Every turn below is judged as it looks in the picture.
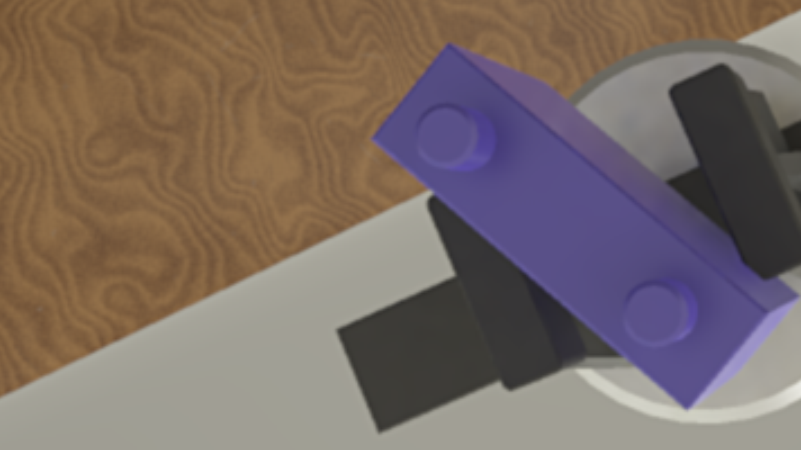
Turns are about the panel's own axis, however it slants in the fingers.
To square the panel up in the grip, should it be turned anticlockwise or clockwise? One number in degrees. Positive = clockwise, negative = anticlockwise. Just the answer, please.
26
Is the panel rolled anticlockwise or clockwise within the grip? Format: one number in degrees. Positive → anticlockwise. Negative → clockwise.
26
